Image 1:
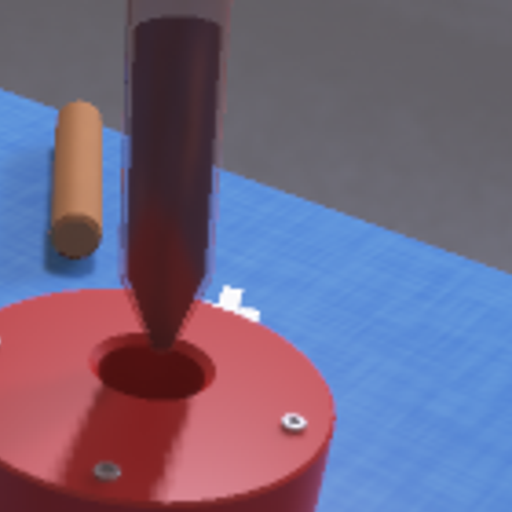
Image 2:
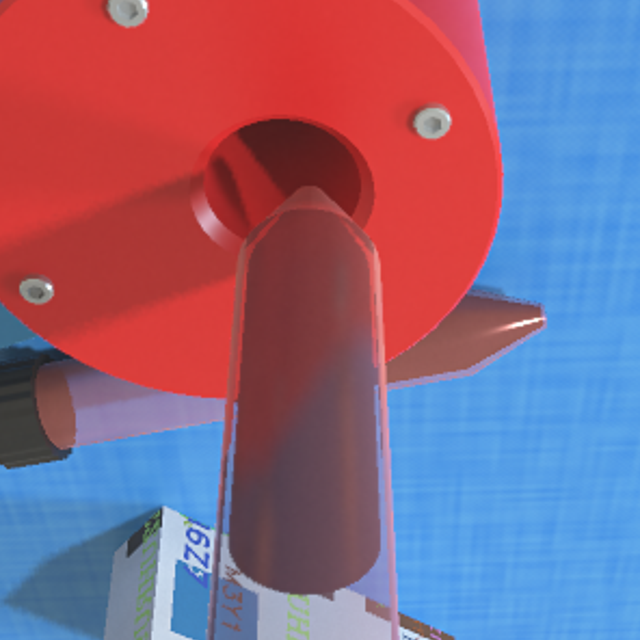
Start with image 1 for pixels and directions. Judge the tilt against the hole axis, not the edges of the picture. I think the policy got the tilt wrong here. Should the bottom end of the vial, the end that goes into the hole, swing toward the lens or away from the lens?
away
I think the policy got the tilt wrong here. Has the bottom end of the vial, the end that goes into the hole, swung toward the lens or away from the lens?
toward
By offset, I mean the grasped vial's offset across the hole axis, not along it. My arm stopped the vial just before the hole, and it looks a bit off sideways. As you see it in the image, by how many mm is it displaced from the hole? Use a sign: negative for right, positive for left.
-1 mm
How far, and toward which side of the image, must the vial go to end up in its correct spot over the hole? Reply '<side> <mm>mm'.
left 1mm
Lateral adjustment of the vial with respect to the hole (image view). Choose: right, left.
Left
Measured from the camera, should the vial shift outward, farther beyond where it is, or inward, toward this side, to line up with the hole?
Inward
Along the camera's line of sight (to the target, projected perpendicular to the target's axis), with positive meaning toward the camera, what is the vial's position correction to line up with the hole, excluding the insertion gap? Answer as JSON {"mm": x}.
{"mm": 4}
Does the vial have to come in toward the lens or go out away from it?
in
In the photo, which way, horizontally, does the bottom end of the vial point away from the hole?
Right
